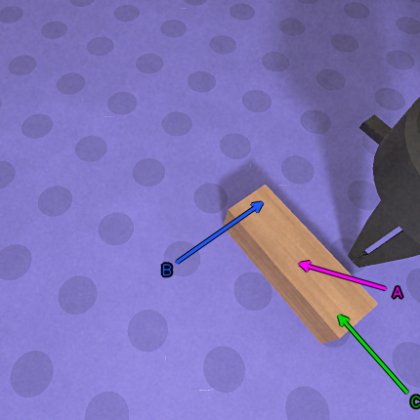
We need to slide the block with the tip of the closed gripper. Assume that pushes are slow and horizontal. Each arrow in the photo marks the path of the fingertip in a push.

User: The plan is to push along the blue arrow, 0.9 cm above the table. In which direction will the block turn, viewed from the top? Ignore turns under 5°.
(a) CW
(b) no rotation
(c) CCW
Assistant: a
